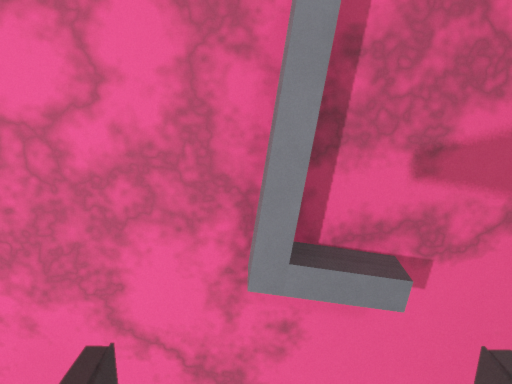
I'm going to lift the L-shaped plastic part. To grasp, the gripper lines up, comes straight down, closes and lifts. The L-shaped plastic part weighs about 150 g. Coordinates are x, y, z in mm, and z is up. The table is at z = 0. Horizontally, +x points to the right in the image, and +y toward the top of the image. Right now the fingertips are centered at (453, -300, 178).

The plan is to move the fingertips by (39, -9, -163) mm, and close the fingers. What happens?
A finger hits the L-shaped plastic part on the way in.
